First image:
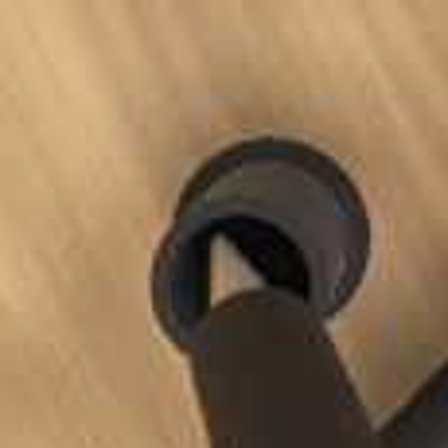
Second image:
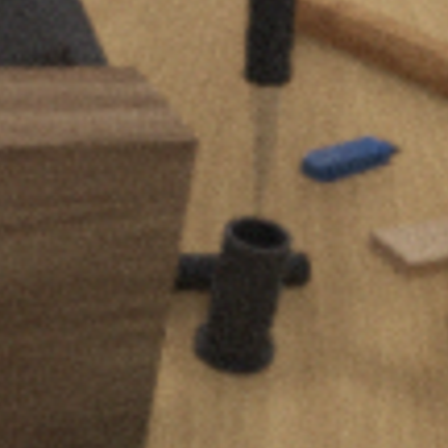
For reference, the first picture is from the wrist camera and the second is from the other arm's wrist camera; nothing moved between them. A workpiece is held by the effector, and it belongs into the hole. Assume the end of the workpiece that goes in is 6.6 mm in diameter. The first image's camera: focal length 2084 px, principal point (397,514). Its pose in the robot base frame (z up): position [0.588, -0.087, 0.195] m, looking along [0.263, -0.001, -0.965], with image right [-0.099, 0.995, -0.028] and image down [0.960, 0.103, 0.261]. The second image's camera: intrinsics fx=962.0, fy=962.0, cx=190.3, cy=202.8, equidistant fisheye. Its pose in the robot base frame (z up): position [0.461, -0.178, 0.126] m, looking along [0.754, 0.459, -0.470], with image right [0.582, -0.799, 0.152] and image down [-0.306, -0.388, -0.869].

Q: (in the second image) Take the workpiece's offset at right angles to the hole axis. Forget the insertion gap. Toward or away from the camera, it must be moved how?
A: Away from the camera

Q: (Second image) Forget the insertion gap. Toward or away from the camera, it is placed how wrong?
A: Too much toward the camera

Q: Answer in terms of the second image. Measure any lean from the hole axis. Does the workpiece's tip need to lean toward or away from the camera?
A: It needs to lean away from the camera.

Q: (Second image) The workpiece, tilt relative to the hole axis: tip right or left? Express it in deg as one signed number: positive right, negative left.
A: 8

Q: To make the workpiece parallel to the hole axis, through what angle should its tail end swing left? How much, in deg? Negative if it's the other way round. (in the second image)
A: -8
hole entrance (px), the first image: (240,287)
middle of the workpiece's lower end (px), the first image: (220,244)
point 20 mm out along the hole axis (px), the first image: (212,331)
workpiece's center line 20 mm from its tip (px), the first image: (247,320)
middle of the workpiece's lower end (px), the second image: (259,218)
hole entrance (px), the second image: (258,234)
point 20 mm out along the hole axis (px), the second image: (277,146)
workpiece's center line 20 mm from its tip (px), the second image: (265,119)
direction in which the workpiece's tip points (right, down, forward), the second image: [-0.04, 0.96, 0.28]
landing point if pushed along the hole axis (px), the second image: (253,243)
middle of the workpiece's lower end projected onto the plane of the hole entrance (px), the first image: (228,234)

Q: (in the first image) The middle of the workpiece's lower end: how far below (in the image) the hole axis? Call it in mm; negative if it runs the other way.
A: -4
